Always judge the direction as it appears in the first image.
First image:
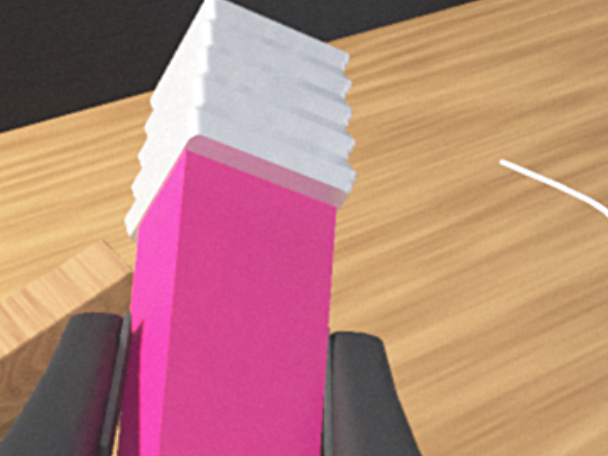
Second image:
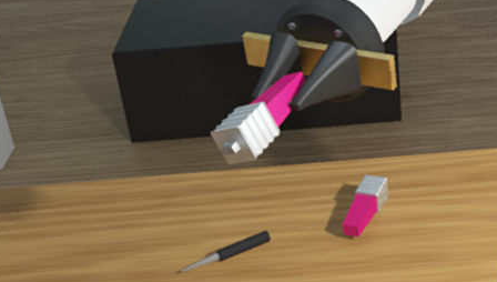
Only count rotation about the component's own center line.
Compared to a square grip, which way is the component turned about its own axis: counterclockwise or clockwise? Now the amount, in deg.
clockwise, 22°
